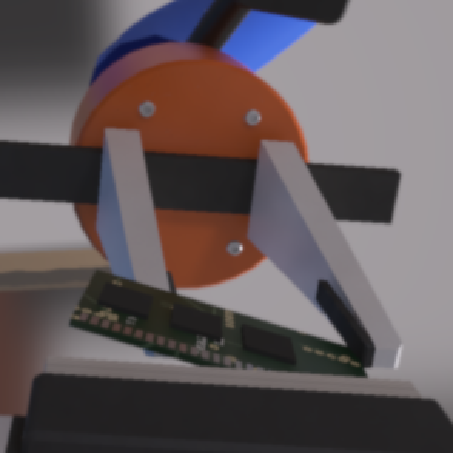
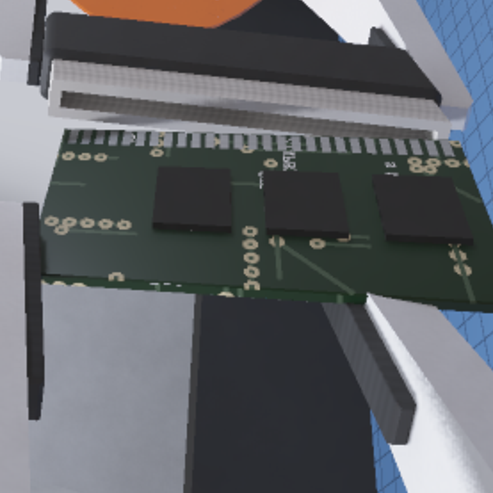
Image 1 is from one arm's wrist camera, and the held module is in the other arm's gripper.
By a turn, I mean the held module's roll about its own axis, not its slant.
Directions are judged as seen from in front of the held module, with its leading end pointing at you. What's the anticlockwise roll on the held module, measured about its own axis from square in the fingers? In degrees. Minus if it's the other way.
-11

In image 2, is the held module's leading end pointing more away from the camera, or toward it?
Away
